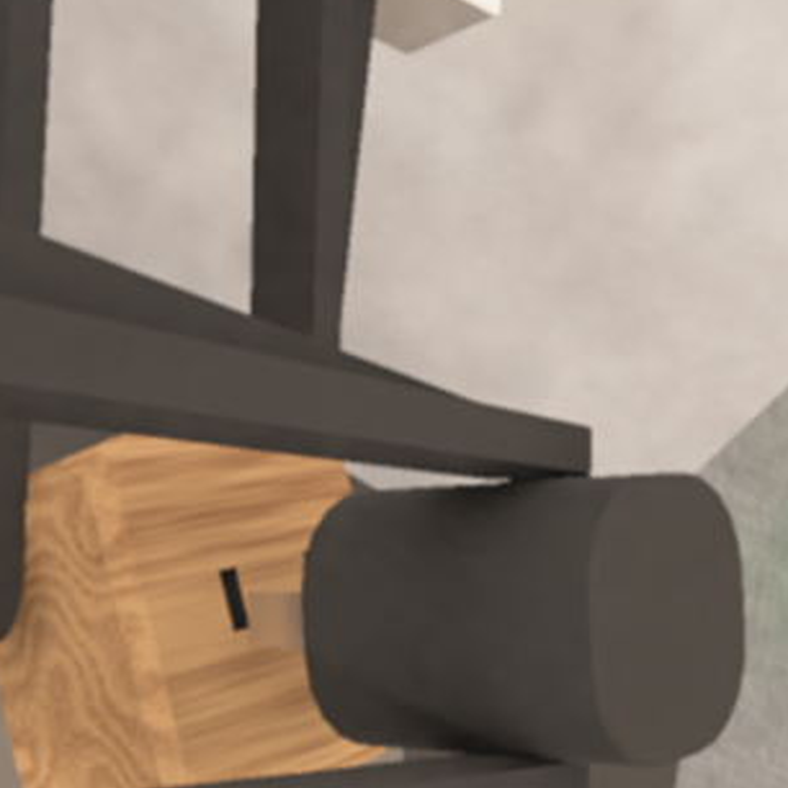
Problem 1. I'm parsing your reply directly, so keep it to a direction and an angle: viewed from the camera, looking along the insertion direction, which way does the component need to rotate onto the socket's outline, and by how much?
counterclockwise 5°

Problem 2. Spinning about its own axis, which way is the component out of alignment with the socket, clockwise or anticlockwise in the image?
It's out clockwise.

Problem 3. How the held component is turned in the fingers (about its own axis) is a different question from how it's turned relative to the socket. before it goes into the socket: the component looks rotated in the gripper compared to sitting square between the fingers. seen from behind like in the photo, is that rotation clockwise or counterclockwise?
counterclockwise

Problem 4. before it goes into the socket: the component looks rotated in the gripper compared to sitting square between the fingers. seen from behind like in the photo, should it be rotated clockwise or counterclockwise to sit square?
clockwise

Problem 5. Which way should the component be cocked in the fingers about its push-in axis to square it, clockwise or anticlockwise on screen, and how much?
clockwise, 6°

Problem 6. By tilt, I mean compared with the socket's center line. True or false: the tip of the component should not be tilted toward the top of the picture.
True

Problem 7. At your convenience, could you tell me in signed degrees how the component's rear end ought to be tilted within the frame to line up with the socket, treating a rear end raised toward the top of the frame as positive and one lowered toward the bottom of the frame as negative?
+10°

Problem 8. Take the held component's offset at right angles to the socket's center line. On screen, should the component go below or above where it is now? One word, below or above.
above

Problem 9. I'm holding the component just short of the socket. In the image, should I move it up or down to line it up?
up

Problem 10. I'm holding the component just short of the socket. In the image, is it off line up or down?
down

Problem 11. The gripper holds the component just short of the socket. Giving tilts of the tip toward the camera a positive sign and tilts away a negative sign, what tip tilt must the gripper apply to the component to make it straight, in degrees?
-5°
